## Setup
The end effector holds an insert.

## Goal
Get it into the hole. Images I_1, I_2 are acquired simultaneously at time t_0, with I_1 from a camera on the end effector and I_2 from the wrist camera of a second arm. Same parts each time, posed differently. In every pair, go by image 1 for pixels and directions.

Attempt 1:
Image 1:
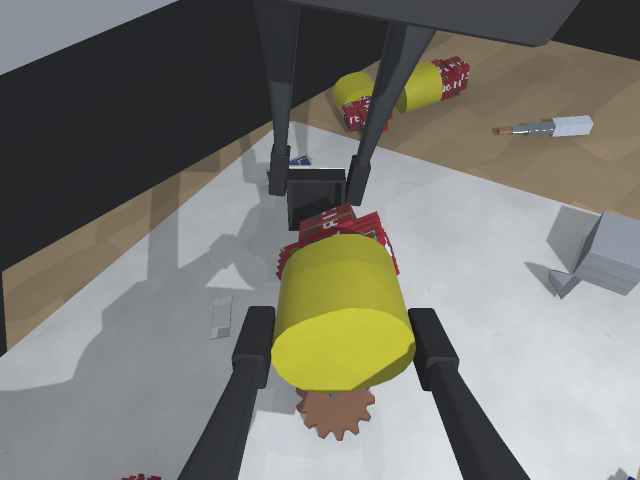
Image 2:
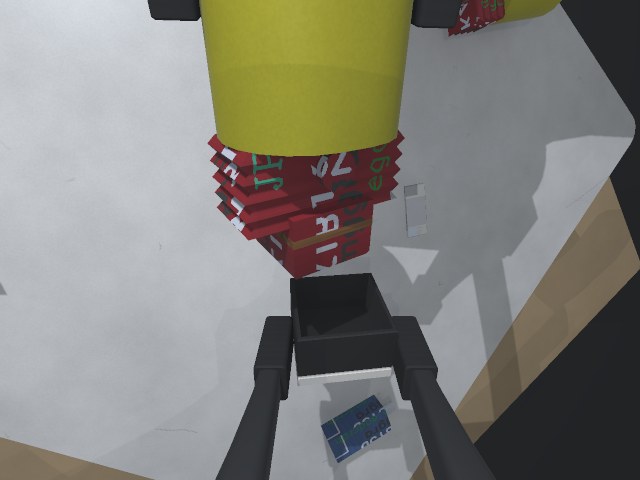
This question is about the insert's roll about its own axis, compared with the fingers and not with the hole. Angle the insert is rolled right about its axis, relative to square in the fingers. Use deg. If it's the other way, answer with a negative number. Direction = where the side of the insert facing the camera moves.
-25

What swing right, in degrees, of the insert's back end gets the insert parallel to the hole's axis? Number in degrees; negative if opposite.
0

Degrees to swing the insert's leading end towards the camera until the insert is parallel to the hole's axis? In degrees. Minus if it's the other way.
0

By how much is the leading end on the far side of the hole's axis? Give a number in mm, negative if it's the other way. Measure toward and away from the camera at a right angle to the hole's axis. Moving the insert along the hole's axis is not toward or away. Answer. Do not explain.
2.4

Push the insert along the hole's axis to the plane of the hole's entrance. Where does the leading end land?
(333, 210)

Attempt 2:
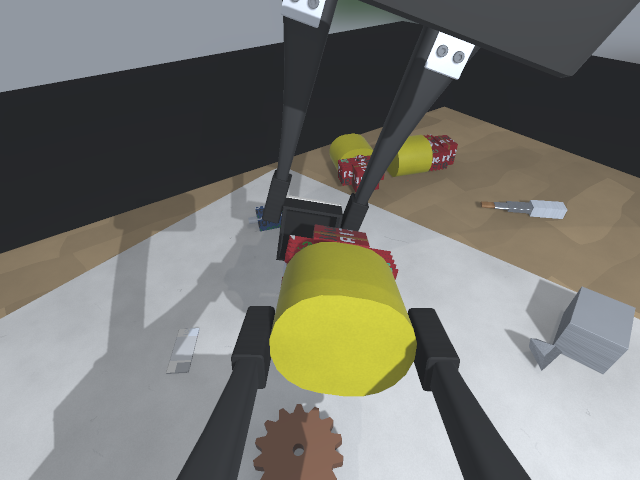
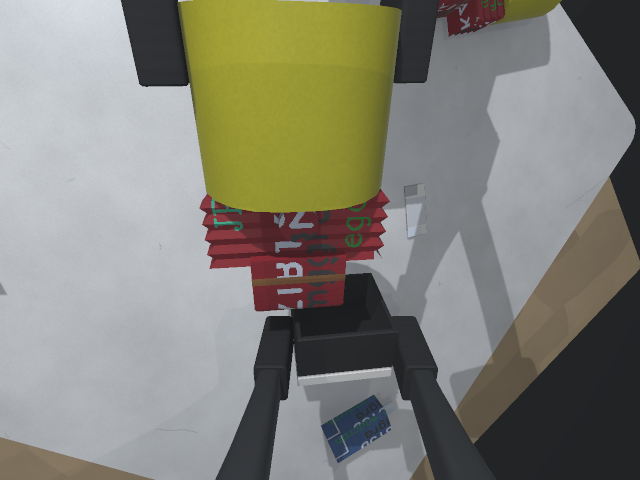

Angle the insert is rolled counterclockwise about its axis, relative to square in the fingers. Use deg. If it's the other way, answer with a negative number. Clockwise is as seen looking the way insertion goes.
-9

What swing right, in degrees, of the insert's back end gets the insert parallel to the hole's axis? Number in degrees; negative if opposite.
0

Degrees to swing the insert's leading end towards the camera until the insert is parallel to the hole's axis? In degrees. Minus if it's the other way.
0

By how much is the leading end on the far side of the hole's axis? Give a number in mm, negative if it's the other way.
3.1

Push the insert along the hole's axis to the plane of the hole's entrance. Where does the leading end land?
(334, 243)

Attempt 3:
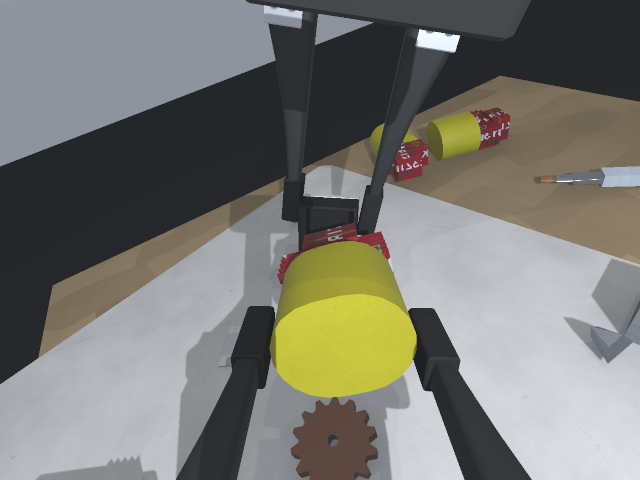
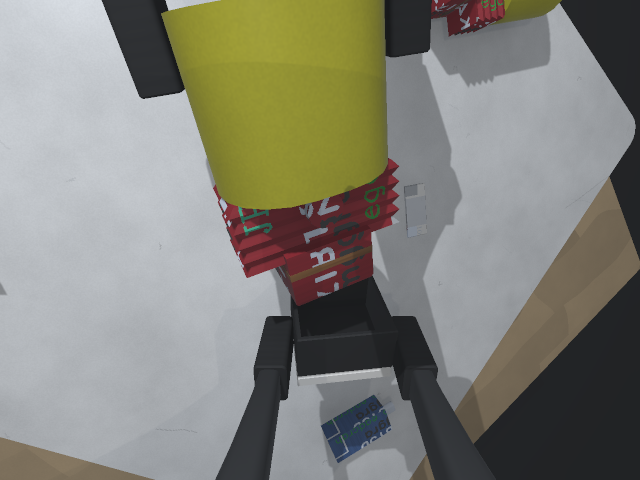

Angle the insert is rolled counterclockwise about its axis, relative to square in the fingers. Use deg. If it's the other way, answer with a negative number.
16

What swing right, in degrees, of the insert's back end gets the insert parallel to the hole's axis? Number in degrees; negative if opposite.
-8

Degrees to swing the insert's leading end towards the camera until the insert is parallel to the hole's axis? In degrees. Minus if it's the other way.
4

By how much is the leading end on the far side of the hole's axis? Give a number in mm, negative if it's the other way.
1.8

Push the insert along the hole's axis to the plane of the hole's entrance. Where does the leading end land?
(338, 241)

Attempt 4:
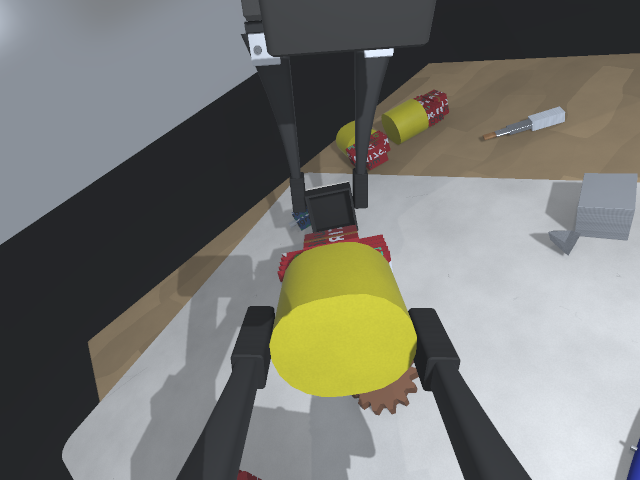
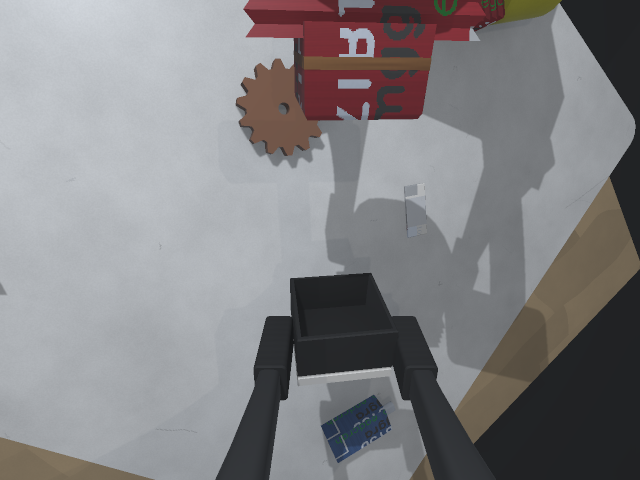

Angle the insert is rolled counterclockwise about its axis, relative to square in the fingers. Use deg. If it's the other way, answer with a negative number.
13

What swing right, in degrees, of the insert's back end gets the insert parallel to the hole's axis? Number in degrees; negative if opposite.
0

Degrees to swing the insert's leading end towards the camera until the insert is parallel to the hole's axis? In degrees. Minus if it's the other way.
0

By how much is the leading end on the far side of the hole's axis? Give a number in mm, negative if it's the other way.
-1.5

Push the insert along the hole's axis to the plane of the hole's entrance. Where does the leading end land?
(332, 212)

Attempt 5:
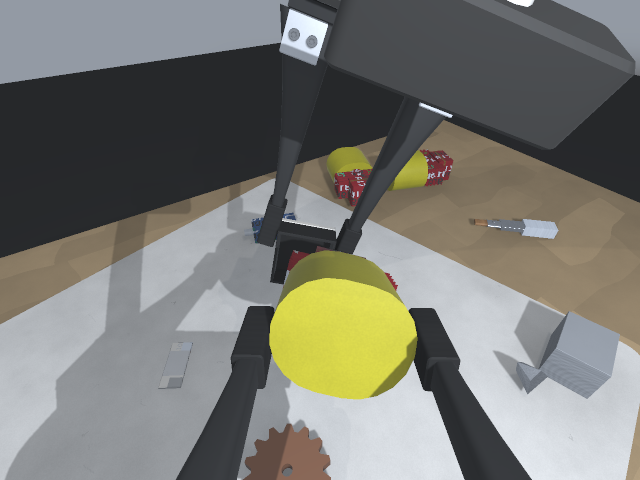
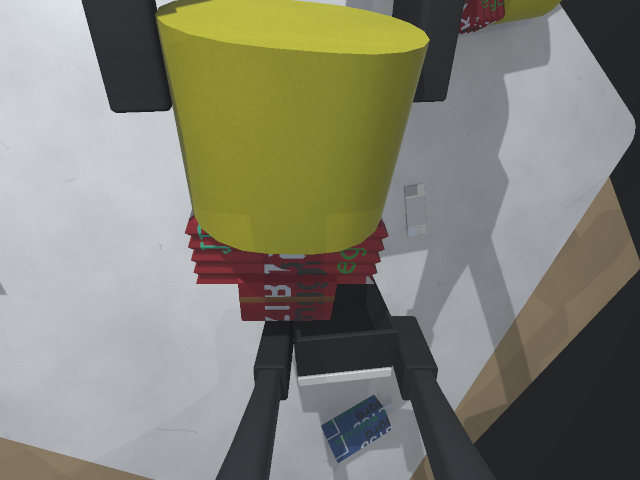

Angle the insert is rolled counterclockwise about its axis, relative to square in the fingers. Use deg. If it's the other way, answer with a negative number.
-13

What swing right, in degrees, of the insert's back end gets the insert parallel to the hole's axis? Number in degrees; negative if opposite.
0

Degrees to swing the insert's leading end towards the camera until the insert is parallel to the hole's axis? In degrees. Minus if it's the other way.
13

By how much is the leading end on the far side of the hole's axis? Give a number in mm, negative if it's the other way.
2.5

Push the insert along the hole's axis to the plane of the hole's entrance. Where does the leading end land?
(334, 267)
